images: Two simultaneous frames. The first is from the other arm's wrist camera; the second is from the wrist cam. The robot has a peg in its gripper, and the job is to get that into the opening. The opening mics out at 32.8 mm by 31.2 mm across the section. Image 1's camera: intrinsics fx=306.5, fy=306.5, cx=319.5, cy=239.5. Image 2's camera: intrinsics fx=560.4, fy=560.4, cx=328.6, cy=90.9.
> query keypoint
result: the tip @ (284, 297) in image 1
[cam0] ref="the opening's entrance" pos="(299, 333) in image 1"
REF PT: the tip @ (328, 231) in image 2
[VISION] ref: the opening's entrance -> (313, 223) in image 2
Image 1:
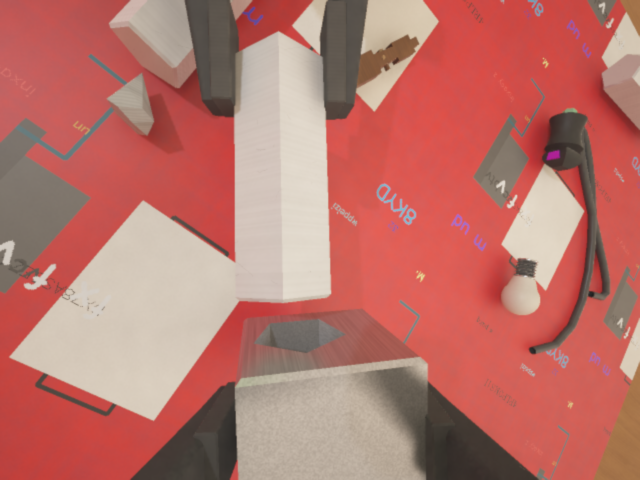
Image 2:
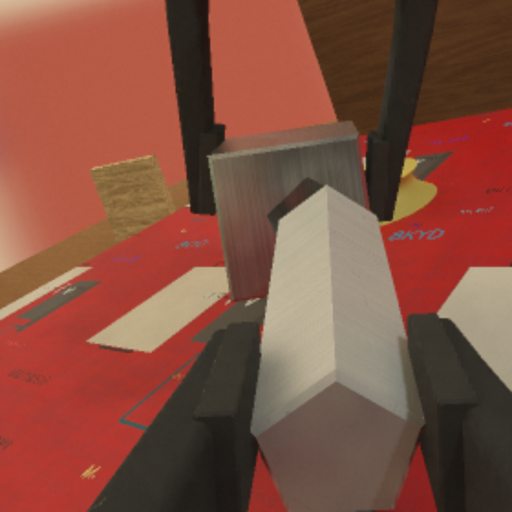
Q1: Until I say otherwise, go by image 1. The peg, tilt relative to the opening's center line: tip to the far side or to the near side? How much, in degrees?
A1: near side, 9°
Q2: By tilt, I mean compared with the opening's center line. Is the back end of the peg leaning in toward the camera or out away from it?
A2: away
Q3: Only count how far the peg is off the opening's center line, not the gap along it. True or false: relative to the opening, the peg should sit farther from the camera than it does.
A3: True
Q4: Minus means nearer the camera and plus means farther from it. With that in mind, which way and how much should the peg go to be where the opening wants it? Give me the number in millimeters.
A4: +1 mm
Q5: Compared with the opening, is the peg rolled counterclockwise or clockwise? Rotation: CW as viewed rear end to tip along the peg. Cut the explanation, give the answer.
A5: clockwise
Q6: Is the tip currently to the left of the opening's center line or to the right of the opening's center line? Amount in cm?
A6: left, 0.5 cm
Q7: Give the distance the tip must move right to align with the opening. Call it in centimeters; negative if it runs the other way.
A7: +0.5
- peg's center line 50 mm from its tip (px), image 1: (281, 162)
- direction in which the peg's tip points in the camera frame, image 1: [0.03, 1.00, -0.08]
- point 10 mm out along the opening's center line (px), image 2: (313, 232)
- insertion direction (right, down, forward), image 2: [-0.02, -0.06, 1.00]
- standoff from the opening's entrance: 1.4 cm
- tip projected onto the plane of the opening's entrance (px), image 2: (327, 219)
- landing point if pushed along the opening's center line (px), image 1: (285, 335)
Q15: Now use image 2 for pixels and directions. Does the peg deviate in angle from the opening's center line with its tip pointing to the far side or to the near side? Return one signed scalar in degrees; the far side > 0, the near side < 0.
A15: -9
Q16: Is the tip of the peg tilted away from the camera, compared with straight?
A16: No
